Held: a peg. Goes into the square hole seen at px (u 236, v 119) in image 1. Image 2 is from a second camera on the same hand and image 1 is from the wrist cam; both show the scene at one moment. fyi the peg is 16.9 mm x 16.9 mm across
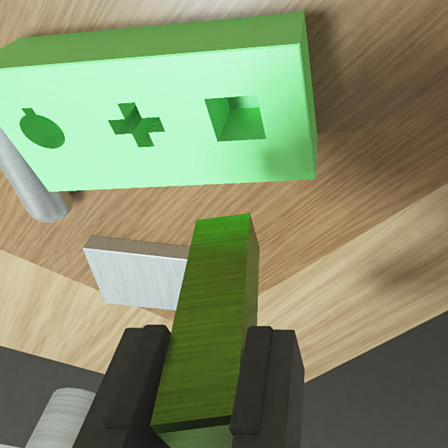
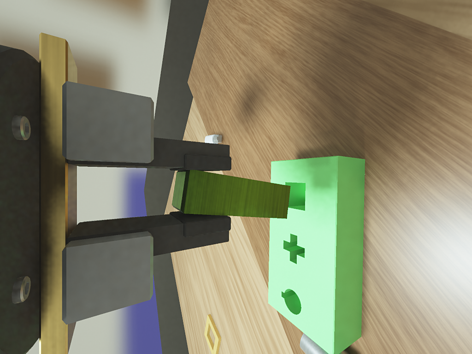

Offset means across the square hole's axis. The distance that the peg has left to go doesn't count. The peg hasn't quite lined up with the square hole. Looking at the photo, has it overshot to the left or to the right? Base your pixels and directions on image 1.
It has overshot to the right.
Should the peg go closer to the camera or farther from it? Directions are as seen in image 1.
Closer
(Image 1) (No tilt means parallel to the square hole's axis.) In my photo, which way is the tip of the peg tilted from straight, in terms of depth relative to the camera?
Away from the camera
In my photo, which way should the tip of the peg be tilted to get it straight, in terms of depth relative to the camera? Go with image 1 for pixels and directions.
Toward the camera
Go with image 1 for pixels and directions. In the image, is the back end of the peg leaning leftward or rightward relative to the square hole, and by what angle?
Rightward, 6°
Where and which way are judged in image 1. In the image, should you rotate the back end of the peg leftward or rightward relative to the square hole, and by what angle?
Leftward, 6°
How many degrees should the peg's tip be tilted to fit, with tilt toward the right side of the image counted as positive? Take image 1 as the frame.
6°
